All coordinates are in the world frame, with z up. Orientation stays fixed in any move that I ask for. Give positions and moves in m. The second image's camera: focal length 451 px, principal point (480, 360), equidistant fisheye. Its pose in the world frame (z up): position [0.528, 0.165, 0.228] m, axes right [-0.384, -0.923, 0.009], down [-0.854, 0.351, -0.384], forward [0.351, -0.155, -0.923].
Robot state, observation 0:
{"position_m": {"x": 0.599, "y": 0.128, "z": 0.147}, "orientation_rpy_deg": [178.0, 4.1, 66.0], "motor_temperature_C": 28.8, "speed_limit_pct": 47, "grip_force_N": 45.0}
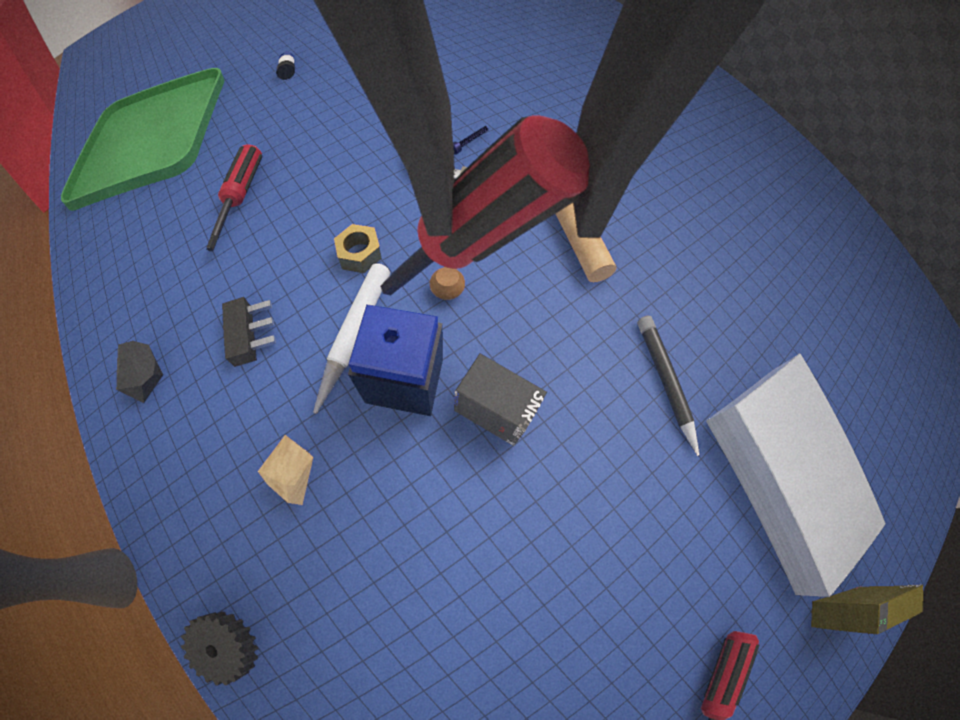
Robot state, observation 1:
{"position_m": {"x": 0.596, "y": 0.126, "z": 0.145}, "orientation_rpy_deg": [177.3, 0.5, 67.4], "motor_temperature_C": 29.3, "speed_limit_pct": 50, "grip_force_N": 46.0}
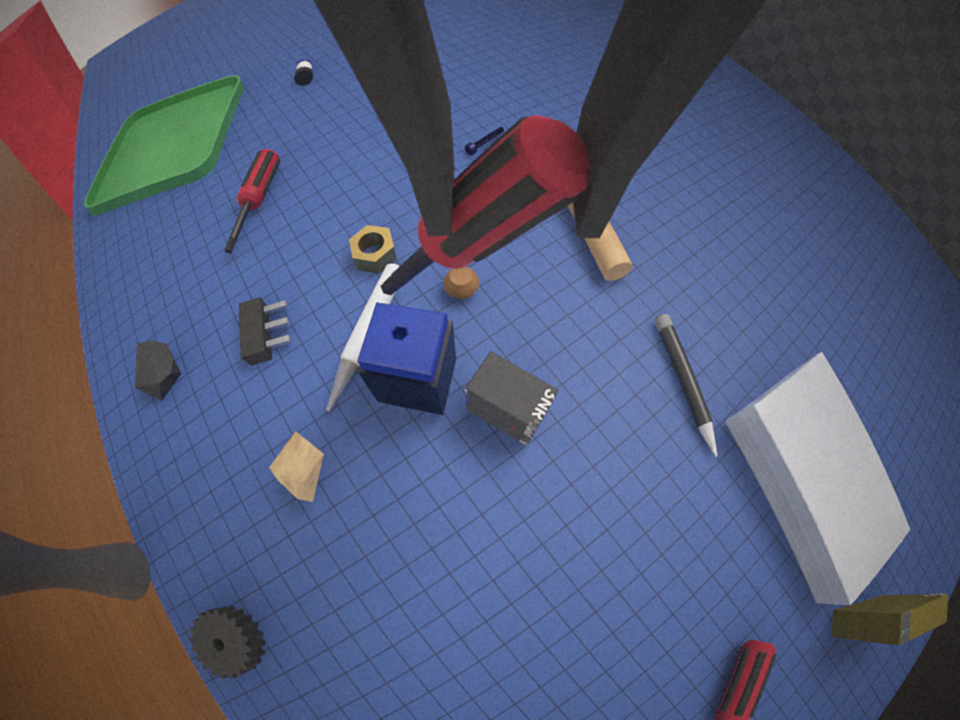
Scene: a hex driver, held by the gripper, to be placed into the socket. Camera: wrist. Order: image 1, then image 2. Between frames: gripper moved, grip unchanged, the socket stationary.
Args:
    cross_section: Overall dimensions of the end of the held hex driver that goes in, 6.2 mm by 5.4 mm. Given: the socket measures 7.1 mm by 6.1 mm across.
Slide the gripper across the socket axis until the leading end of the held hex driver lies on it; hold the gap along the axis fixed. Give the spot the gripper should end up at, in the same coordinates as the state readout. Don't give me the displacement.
{"x": 0.595, "y": 0.127, "z": 0.145}
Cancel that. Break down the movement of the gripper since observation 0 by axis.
{"x": -0.003, "y": -0.002, "z": -0.002}
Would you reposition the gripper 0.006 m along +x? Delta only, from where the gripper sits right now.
{"x": 0.006, "y": 0.000, "z": 0.000}
